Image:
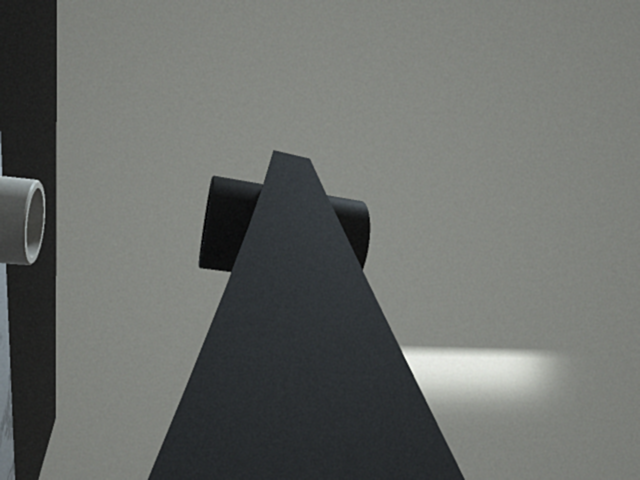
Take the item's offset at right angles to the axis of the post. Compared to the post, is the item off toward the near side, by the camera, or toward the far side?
Toward the far side, 4 mm.
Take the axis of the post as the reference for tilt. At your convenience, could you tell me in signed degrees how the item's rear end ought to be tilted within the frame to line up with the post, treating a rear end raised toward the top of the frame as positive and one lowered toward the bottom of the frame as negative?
+3°
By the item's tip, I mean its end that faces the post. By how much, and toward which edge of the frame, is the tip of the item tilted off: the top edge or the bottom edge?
3° toward the top edge
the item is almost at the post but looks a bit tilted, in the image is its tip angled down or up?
its tip is angled up.
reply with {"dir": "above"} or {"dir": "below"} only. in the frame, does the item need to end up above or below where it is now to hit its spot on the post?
{"dir": "below"}
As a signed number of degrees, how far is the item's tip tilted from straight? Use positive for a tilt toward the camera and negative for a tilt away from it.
-3°
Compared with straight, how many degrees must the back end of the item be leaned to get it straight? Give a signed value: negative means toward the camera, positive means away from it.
+3°
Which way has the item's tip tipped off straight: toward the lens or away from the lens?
Away from the lens, by 3°.
